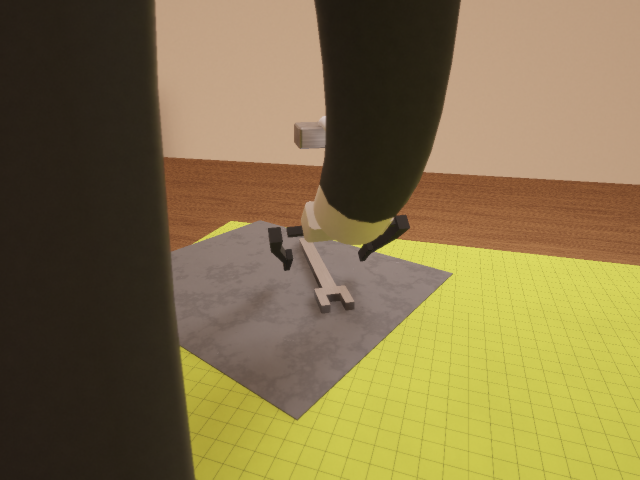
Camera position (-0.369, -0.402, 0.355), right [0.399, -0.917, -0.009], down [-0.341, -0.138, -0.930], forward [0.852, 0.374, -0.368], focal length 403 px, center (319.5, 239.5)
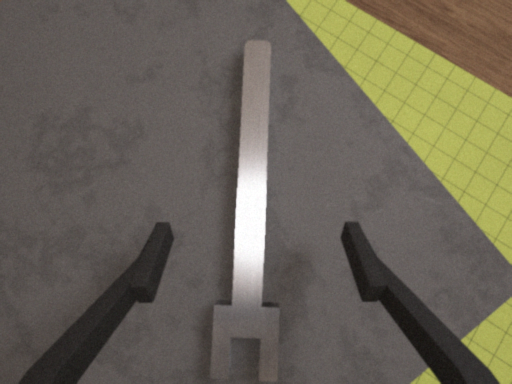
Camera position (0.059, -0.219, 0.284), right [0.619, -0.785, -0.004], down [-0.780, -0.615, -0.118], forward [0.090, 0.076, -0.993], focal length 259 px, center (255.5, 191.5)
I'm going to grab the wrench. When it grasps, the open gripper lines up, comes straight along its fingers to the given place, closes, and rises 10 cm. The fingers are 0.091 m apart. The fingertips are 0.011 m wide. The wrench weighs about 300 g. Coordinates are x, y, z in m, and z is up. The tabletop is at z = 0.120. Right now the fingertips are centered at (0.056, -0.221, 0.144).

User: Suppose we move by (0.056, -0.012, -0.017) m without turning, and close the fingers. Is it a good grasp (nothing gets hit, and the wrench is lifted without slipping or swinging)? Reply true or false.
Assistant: false
